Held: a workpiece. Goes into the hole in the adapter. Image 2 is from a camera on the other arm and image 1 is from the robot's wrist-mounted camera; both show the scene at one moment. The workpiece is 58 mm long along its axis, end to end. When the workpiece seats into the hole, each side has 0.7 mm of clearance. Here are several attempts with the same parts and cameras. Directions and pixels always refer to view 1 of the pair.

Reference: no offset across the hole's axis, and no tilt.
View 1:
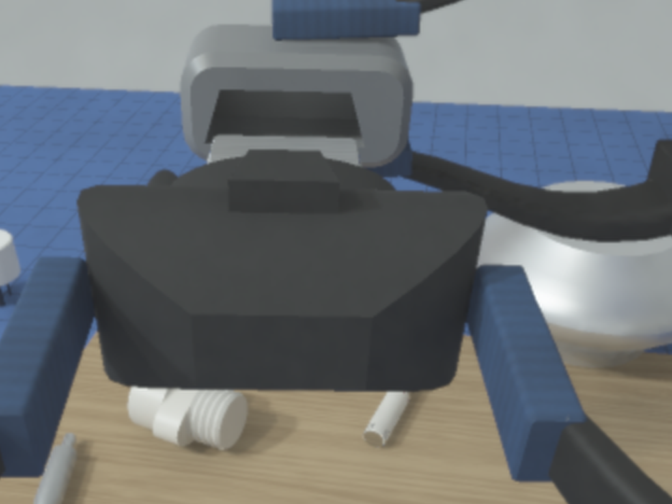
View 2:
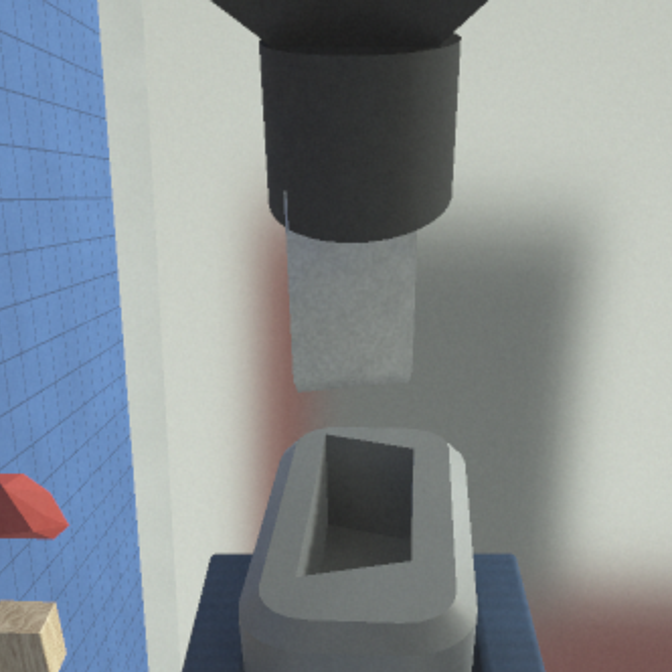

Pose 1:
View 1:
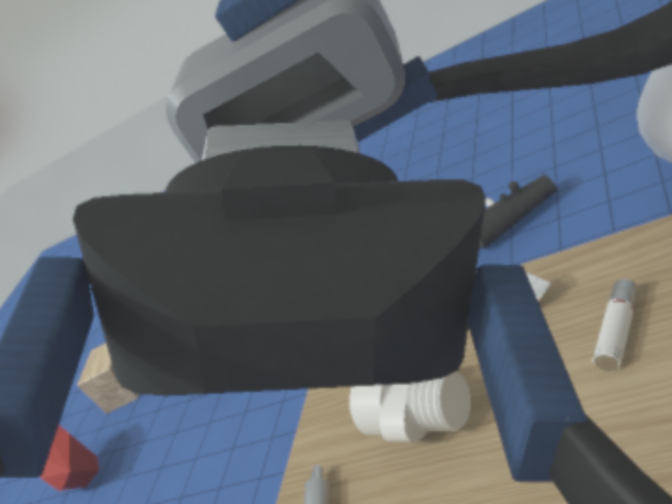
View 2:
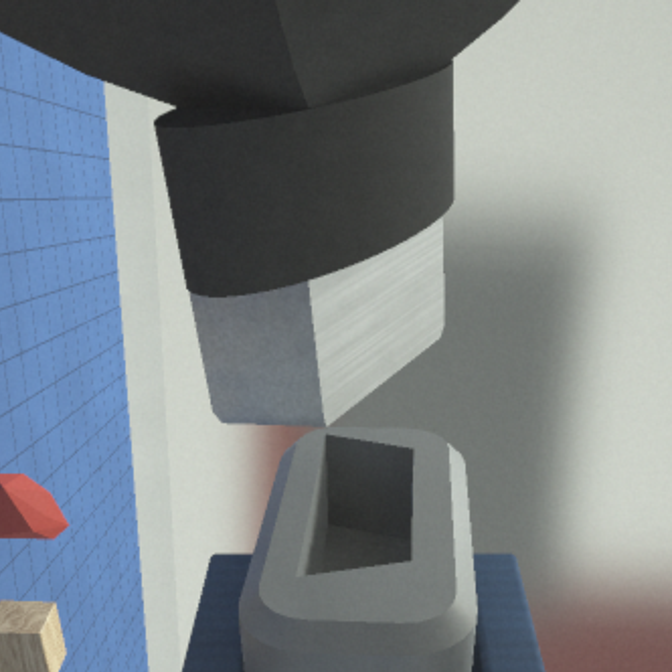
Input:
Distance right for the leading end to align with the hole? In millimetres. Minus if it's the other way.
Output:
-2.1
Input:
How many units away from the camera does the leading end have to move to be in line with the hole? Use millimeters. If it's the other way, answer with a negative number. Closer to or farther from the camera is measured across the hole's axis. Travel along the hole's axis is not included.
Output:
-0.5
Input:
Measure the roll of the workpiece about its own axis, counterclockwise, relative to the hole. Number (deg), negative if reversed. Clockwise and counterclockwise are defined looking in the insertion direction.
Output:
-27
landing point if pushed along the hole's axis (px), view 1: [284, 112]
